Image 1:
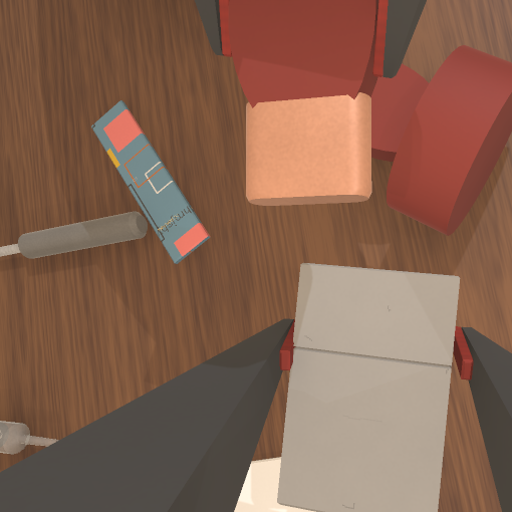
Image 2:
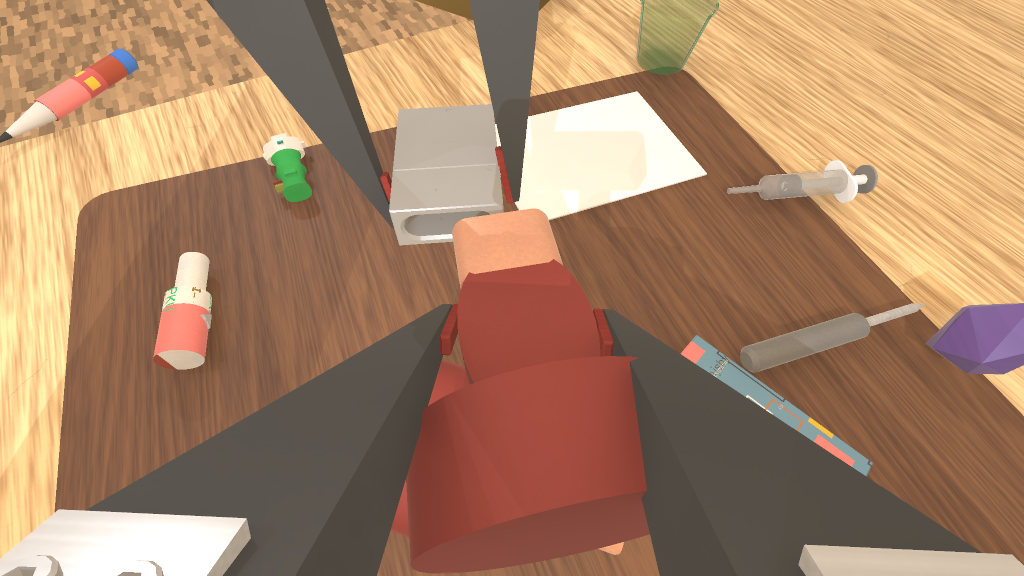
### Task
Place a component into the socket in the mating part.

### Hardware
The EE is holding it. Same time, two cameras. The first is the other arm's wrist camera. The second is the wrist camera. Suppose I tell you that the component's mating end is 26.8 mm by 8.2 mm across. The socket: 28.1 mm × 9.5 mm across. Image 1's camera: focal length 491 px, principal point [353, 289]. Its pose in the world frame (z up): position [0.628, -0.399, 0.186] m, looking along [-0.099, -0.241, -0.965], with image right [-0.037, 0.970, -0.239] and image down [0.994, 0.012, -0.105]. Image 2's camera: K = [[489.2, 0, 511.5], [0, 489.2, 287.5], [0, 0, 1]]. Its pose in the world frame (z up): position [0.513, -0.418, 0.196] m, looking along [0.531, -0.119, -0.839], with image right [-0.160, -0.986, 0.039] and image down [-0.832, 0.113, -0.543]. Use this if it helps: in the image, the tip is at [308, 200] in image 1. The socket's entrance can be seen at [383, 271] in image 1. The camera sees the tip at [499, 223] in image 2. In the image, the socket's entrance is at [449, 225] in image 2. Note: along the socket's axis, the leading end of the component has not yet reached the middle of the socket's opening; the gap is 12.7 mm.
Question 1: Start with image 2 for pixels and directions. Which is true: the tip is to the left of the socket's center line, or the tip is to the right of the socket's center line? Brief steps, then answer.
Tip at [499, 223], socket at [449, 225]
Gap along the axis ≈ 12.7 mm
Pushed straight in, it lands at [496, 192]
Its miss has a component of 48.9 px to the right
Scale that way ≈ 3.32 px/mm
Offset = 48.9 / 3.32 = 14.7 mm
Answer: Right
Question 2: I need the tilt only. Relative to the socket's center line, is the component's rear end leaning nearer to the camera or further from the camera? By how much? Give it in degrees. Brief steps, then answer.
Tip at [499, 223]
50 mm back along its center line: [538, 386]
If it were straight, that would be at [515, 390]
The difference has a component of 1.3 px nearer to the camera
At about 2.02 px/mm, that's 1.3 / 2.02 = 0.6 mm
Its rear end leans asin(0.6 / 50) = 1° that way, so its tip points further from the camera
Answer: Nearer, 1°
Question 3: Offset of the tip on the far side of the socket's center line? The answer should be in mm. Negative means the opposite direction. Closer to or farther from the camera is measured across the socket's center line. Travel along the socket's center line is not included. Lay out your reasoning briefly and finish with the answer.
Image 2: tip at [499, 223], socket at [449, 225]
Image 1: tip at [308, 200], socket at [383, 271]
Let g be the gap along the axis, d the offset away from image 2's camera, and s the offset to the right in image 2
s ≈ 14.7 mm
In image 2 it looks -0.8 mm out along the axis: 0.72 g + 0.69 d - 0.05 s = -0.8
In image 1 it looks 13.2 mm out along the axis: 1.0 g - 0.05 d - 0.01 s = 13.2
Solving: g = 12.7 mm, d = -13.3 mm
Answer: -13.3
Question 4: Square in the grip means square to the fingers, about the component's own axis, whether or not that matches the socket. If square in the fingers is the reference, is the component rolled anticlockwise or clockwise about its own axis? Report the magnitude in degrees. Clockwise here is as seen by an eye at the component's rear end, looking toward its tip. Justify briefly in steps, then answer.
Across its tip, its midline runs from [454, 230] to [543, 216]
Square in the fingers, that would run from [454, 229] to [543, 217]
So it's rolled about 1° anticlockwise
Answer: Anticlockwise, 1°
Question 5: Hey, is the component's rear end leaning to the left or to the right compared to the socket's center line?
Right
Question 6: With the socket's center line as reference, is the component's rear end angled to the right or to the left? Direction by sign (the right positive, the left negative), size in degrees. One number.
6
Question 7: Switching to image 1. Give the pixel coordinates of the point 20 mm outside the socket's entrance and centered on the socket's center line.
[391, 183]
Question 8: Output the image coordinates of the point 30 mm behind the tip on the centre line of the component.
[308, 57]
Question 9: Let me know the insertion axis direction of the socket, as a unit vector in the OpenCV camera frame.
[-0.10, 1.00, -0.01]
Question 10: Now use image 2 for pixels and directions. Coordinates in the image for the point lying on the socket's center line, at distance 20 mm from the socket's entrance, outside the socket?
[449, 276]
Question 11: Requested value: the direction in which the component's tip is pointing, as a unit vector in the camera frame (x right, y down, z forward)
[-0.18, -0.78, 0.59]
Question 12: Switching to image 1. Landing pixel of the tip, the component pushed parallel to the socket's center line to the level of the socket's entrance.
[301, 261]
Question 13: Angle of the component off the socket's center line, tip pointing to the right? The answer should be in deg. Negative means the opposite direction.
6
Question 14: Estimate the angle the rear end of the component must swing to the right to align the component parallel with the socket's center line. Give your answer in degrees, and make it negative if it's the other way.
6
